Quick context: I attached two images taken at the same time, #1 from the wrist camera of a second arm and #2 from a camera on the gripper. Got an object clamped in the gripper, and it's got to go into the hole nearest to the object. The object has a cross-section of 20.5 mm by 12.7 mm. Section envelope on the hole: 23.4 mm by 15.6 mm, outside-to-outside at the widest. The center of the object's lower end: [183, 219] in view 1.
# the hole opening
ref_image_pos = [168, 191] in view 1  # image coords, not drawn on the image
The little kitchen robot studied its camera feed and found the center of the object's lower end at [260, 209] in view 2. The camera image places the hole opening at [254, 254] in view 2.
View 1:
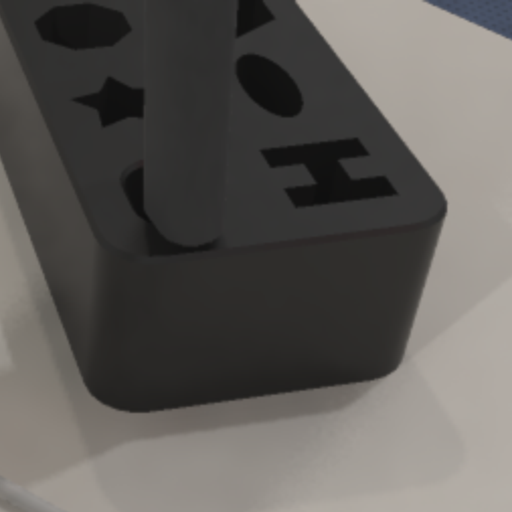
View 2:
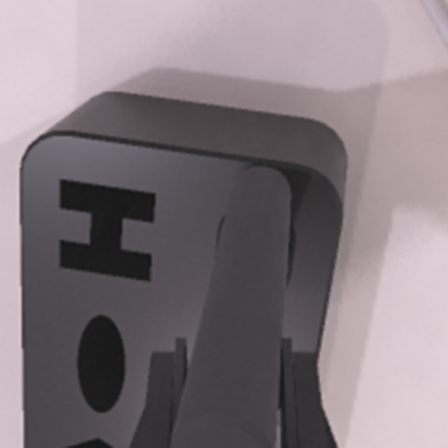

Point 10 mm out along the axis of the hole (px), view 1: [173, 148]
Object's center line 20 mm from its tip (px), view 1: [186, 128]
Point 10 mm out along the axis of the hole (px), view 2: [248, 273]
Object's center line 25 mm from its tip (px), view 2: [253, 261]
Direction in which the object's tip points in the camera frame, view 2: [0.09, -0.48, 0.87]
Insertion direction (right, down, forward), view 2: [0.15, -0.43, 0.89]
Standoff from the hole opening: 0.7 mm
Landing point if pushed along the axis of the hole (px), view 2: [261, 208]
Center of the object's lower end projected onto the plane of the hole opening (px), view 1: [183, 222]
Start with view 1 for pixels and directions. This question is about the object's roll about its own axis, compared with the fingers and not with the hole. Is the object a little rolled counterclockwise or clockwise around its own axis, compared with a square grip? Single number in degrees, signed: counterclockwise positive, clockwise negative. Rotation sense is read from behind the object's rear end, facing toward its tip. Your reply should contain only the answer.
0
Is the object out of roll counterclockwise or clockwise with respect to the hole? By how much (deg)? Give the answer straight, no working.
6 degrees counterclockwise
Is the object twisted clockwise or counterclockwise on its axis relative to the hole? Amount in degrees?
6 degrees counterclockwise
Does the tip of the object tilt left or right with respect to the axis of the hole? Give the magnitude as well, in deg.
4 degrees right
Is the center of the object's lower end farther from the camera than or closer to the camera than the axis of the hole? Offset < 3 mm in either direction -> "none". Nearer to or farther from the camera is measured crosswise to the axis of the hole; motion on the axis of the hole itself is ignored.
Closer
